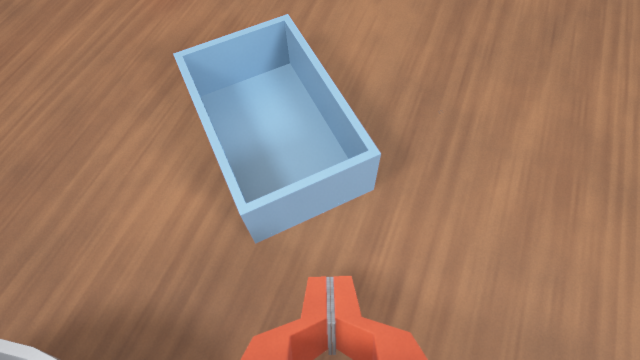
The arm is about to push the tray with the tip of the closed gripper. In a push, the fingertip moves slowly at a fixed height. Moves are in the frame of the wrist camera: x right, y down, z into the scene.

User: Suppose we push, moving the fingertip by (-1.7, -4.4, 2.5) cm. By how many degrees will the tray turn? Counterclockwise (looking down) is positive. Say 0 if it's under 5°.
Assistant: 0

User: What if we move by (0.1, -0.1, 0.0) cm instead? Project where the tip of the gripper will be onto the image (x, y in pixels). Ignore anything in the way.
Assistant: (333, 289)
